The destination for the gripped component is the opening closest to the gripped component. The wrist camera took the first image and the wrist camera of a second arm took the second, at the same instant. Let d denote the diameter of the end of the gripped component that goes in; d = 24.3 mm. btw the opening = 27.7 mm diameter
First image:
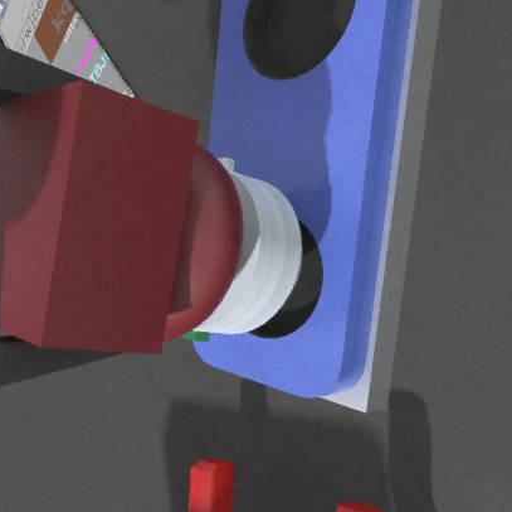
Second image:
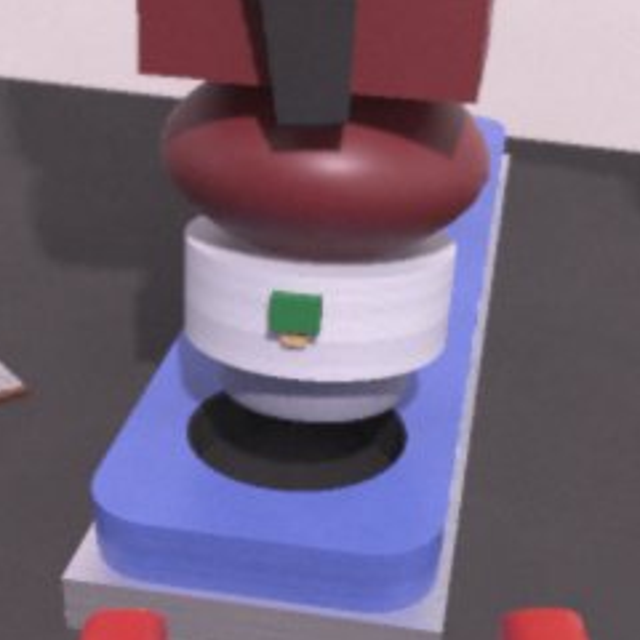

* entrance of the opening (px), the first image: [266, 274]
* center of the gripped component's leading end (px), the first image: [256, 260]
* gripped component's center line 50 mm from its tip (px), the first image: [65, 223]
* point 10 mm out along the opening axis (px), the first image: [235, 274]
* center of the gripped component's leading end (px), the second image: [312, 384]
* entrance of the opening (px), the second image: [297, 430]
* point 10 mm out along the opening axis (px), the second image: [299, 361]
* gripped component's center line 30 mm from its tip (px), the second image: [326, 146]
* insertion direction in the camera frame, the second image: [-0.04, 0.81, 0.59]
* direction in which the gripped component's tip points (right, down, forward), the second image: [-0.06, 0.87, 0.49]
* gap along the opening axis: 5.2 mm
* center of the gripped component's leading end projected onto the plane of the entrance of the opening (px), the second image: [310, 419]
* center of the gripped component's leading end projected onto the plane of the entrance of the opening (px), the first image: [272, 260]
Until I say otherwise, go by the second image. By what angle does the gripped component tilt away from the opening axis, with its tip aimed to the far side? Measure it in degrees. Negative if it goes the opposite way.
-6
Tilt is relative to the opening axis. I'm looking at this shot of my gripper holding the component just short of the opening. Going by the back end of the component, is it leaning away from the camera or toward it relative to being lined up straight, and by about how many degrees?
Away from the camera, 6°
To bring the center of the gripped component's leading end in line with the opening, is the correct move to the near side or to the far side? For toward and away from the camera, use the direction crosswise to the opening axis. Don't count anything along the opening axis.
near side
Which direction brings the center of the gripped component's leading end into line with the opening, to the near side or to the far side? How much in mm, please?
near side, 3.0 mm
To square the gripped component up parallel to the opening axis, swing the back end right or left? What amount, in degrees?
left, 1°
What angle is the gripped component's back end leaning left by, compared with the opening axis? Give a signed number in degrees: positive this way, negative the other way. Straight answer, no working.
-1
